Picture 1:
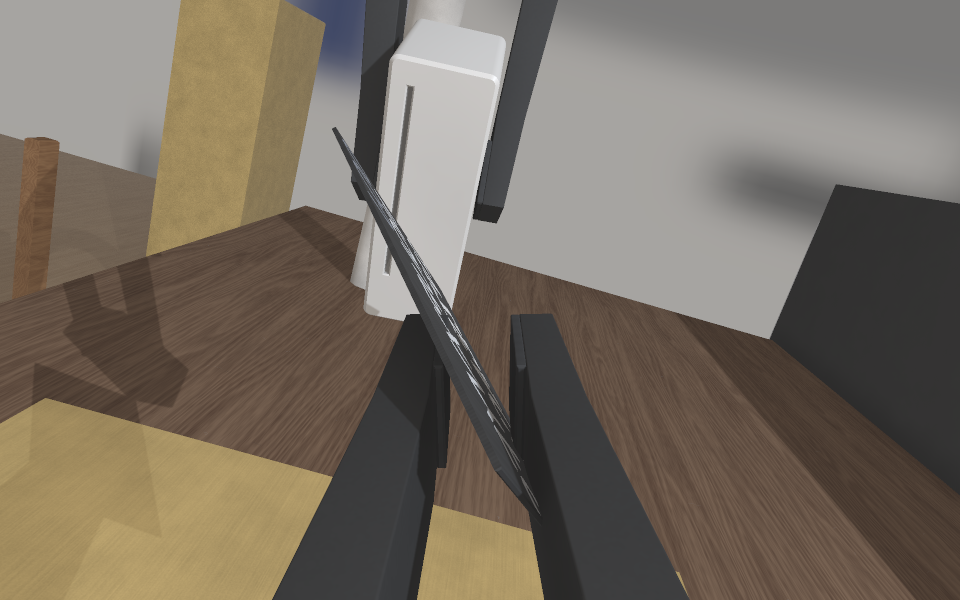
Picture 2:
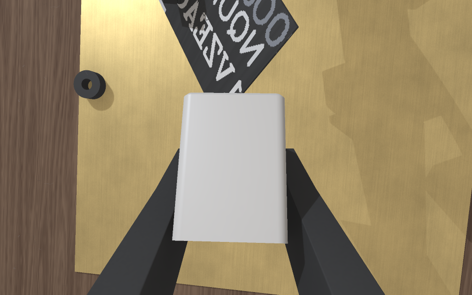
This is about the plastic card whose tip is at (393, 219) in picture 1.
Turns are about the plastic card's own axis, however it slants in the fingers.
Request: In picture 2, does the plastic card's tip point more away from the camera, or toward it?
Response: Toward
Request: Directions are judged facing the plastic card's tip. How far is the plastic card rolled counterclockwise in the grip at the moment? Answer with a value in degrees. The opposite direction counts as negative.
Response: -22
